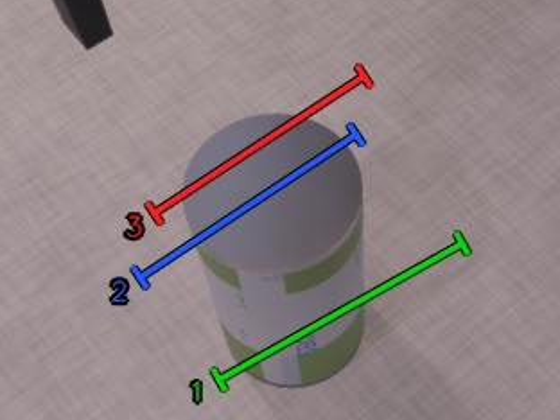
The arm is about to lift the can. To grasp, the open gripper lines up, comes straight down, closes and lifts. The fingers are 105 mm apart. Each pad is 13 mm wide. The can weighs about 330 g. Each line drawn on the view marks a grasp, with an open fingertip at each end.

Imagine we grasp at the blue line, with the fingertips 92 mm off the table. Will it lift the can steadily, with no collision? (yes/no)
yes
